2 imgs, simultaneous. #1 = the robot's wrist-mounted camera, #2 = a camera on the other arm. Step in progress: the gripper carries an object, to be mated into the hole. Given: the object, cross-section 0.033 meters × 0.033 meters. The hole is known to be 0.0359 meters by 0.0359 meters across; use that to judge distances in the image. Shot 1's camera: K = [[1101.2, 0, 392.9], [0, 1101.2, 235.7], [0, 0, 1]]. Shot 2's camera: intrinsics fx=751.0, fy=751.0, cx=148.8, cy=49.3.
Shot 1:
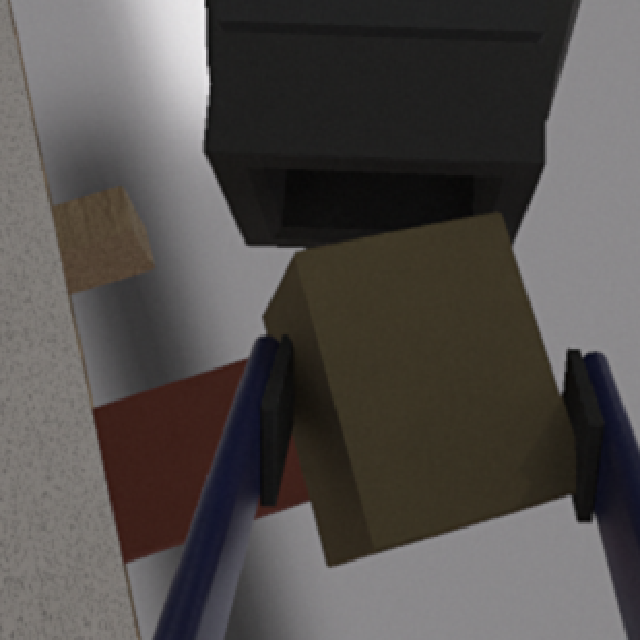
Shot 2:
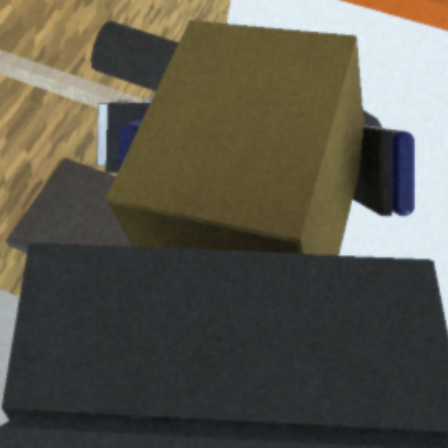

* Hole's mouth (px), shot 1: x=376, y=211
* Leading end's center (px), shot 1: x=374, y=264
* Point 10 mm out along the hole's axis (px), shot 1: x=373, y=267
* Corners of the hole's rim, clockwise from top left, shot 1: x=260, y=172, x=489, y=180, x=472, y=244, x=281, y=236
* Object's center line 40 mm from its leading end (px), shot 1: x=445, y=509
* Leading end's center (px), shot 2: x=216, y=270
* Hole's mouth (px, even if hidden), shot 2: x=217, y=320
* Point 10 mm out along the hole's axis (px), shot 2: x=217, y=259
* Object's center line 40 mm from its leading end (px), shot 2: x=276, y=93
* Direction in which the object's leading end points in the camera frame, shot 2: [-0.36, 0.73, -0.59]
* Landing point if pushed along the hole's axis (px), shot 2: x=216, y=339
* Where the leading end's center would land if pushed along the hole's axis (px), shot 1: x=377, y=195
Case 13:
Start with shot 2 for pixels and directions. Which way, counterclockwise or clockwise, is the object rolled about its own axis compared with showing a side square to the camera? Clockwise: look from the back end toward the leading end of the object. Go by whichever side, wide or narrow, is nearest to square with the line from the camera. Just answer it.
Clockwise
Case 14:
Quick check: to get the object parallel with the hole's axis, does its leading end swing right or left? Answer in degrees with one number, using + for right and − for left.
18.1
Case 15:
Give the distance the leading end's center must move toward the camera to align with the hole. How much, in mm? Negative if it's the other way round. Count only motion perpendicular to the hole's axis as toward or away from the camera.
8.4
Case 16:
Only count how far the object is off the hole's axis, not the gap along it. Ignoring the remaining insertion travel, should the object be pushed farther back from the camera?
No.
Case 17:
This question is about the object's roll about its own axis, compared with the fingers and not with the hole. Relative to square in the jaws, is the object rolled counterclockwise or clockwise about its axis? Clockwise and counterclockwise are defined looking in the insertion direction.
Clockwise
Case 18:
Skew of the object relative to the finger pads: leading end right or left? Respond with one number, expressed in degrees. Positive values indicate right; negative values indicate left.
-18.9
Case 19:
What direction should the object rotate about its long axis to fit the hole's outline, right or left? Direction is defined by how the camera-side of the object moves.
Right
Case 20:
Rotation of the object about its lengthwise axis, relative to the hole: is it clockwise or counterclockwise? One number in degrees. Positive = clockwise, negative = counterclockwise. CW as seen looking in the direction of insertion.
14.5
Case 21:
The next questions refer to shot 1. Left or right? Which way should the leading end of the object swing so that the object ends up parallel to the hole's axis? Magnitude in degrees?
Right, 18.2 degrees
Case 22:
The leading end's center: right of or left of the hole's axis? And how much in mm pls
Right, 0.1 mm
